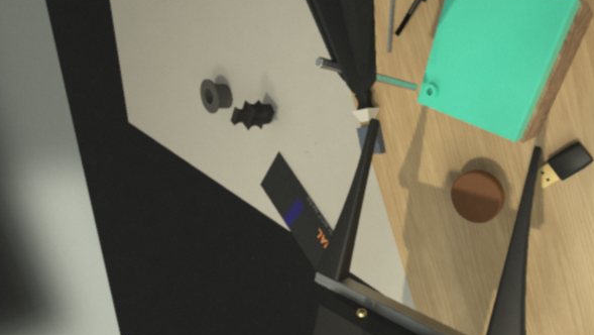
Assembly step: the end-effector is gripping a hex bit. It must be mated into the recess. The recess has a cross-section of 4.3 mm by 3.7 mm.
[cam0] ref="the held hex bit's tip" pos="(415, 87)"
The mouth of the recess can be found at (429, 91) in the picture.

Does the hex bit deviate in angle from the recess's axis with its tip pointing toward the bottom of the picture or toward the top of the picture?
Down
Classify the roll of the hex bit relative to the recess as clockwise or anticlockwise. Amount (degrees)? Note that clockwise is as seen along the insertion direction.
Unclear from this view: probably between 37° clockwise and 3° anticlockwise. I'd look again from closer, or from another side.
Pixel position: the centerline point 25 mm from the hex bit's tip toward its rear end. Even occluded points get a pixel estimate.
(388, 80)
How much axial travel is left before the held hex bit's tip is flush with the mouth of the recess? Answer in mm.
10.3 mm
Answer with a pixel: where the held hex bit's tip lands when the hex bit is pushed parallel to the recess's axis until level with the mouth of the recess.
(425, 87)
